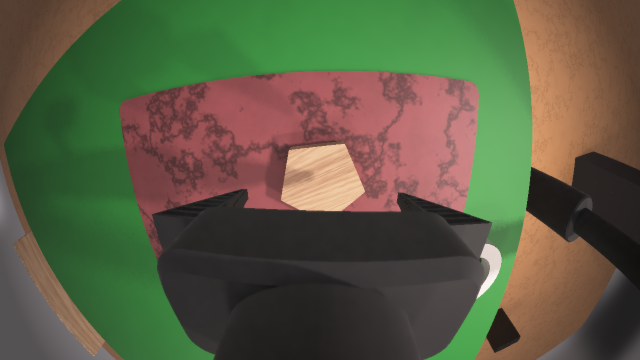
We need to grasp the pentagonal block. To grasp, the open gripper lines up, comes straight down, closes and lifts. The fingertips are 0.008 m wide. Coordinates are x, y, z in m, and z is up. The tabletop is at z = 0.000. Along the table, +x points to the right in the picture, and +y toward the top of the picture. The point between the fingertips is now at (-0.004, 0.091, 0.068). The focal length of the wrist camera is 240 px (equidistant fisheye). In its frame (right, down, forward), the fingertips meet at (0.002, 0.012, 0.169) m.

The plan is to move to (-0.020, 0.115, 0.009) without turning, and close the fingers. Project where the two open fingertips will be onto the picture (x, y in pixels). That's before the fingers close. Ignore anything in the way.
(248, 145) and (364, 147)

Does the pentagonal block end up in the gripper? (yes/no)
no

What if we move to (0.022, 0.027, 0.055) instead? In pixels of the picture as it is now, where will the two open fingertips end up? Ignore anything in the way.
(290, 255) and (410, 255)

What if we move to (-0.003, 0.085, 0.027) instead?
(262, 182) and (384, 185)

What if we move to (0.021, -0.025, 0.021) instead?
(295, 273) and (391, 273)

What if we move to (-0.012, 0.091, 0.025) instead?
(252, 175) and (374, 178)
